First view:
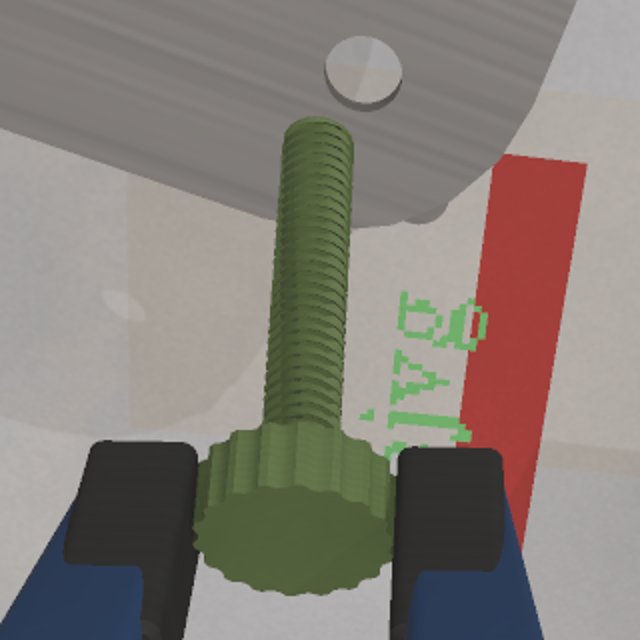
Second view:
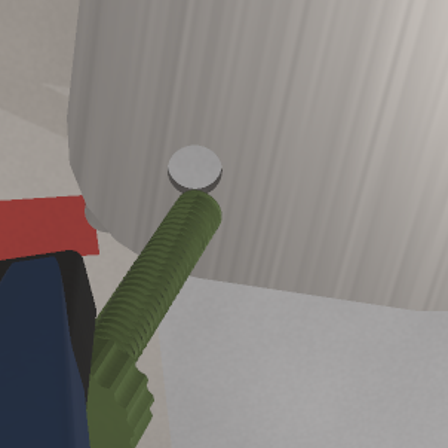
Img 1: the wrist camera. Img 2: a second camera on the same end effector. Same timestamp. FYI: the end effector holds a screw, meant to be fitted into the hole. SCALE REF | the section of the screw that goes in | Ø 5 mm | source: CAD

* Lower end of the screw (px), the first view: (318, 141)
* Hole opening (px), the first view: (363, 74)
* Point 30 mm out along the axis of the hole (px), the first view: (343, 262)
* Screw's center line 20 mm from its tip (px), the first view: (305, 367)
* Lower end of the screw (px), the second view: (199, 211)
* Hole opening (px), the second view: (194, 170)
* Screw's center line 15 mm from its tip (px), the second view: (145, 295)
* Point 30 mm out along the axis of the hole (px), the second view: (196, 321)
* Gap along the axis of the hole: 14.0 mm
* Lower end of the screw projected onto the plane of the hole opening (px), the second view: (198, 148)
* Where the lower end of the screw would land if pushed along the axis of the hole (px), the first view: (330, 63)
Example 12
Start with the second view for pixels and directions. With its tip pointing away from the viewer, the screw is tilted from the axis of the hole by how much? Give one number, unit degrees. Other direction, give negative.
-3
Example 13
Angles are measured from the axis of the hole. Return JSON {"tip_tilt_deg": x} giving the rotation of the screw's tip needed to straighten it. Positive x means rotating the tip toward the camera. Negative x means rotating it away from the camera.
{"tip_tilt_deg": -3}
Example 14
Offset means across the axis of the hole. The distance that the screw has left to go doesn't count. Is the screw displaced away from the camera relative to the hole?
No
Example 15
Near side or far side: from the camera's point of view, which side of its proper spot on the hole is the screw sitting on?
Near side
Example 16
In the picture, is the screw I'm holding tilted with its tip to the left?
No
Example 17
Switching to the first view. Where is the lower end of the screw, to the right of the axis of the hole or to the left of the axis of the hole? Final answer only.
Left
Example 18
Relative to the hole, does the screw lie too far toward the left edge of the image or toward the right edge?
It lies too far toward the left edge.
